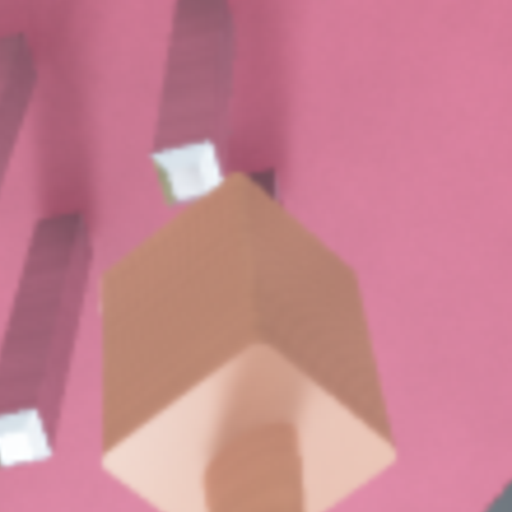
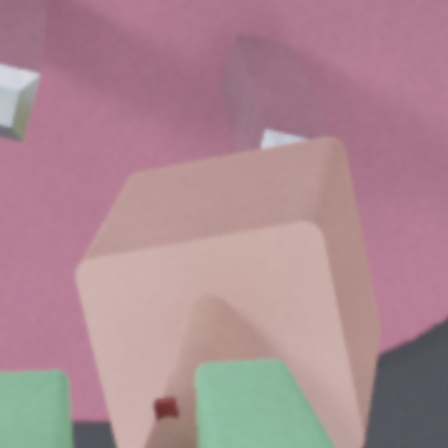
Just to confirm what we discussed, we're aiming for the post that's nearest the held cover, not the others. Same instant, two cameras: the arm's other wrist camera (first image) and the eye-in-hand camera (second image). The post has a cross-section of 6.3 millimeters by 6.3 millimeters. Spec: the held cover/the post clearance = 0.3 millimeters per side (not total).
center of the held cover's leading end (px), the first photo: [229, 276]
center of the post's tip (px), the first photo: [187, 181]
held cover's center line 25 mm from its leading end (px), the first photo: [253, 479]
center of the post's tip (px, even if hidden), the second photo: [291, 175]
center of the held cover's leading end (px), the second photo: [254, 258]
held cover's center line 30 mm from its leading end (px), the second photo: [206, 395]
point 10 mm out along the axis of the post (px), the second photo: [302, 207]
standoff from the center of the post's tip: 14 mm
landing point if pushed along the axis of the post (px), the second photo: [242, 209]
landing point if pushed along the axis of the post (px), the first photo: [233, 201]
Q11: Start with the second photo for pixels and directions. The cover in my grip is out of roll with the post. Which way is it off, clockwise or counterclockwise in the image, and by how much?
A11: Counterclockwise, by 28°.
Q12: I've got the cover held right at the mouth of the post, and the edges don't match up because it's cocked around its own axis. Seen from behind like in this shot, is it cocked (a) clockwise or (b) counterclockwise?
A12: b
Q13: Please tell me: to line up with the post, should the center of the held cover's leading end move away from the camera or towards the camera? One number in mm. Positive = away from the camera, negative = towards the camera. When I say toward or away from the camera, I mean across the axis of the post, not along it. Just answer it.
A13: -2
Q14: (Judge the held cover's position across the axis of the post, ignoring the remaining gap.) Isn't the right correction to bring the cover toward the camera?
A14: Yes
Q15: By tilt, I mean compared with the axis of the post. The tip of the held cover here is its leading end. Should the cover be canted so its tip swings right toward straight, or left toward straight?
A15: Left
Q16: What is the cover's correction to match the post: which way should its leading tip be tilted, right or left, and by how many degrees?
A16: Left, 10 degrees
